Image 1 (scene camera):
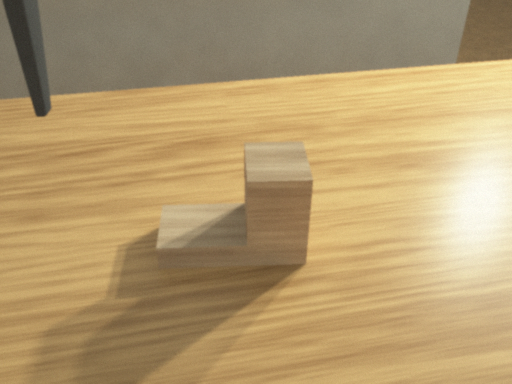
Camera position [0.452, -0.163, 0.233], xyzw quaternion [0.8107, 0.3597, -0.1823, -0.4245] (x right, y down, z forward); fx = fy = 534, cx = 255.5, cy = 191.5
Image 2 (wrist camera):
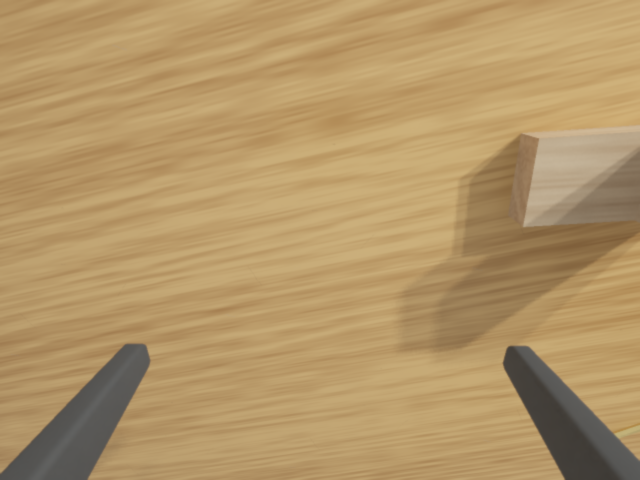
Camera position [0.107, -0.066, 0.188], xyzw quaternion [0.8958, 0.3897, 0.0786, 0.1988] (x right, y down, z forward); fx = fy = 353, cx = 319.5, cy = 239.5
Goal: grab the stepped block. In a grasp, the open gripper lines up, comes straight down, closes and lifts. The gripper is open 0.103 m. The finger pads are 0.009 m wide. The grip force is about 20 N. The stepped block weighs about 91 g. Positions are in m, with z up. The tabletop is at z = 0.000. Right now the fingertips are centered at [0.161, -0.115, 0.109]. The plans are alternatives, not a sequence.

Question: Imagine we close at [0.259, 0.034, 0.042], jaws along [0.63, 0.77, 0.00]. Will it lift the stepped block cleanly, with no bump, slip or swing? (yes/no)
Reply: yes

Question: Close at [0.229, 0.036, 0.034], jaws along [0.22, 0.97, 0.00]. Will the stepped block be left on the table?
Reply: Yes

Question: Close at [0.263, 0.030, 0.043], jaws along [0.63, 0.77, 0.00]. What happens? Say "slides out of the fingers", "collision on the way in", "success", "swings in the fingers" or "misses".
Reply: success

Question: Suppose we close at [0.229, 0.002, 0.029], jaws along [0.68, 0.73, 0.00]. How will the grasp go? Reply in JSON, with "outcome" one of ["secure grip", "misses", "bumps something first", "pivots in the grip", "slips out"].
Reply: {"outcome": "bumps something first"}

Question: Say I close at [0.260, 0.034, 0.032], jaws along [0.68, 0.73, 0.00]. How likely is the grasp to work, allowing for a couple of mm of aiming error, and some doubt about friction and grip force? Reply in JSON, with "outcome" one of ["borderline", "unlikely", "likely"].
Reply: {"outcome": "likely"}
